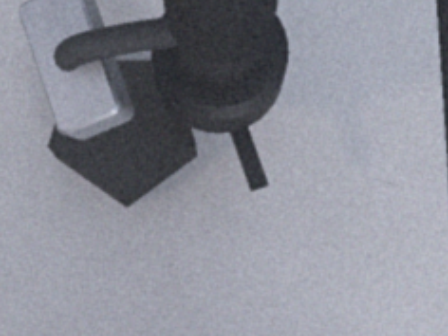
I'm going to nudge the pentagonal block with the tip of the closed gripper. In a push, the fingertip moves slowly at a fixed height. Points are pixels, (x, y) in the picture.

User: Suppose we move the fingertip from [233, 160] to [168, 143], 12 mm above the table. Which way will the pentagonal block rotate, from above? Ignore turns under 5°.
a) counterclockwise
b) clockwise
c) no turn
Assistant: c
